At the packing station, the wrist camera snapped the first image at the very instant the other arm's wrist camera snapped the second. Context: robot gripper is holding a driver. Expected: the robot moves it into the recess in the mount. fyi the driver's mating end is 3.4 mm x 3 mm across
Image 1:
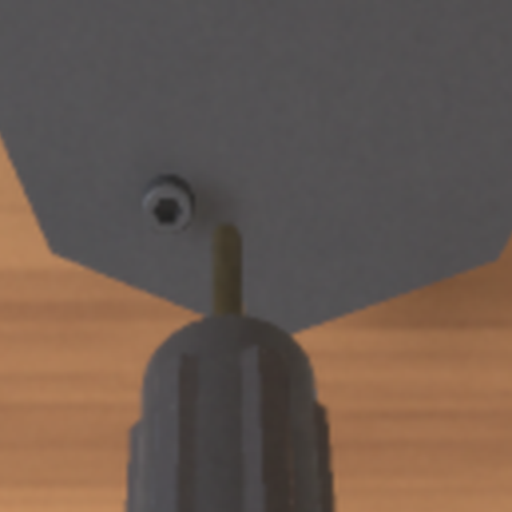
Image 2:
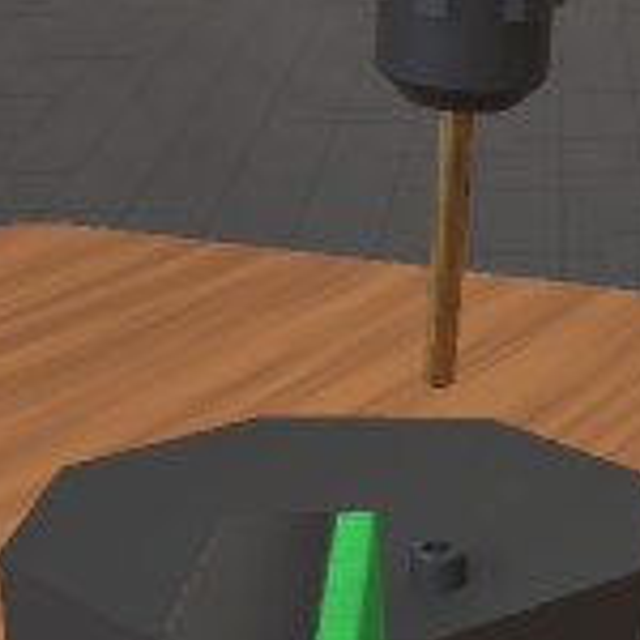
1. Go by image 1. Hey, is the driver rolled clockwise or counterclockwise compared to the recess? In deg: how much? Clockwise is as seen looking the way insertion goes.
Hard to tell from this view: somewhere between 28.0° clockwise and 6.0° counterclockwise. I'd look again from closer, or from another side.
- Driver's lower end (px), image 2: [438, 383]
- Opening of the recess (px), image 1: [167, 211]

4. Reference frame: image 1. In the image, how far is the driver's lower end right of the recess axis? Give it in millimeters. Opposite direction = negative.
6.9

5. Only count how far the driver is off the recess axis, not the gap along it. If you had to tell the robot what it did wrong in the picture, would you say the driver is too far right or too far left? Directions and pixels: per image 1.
I'd say it's too far right.
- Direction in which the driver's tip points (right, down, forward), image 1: [0.04, -0.67, 0.75]
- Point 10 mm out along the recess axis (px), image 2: [436, 459]
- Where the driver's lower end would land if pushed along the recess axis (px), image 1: [223, 186]

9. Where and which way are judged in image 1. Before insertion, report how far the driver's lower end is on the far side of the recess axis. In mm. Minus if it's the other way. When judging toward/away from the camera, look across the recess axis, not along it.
-2.9

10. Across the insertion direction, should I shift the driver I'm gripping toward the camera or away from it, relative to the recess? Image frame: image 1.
I should shift it away from the camera.
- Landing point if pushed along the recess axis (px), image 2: [442, 522]

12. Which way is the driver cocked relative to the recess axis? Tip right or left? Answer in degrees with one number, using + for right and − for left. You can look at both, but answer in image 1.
0.9
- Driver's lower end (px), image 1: [226, 234]

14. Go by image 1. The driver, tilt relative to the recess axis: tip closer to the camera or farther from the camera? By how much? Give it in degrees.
6.4° closer
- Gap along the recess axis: 16.2 mm
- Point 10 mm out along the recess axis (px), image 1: [167, 241]
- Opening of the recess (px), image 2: [438, 546]
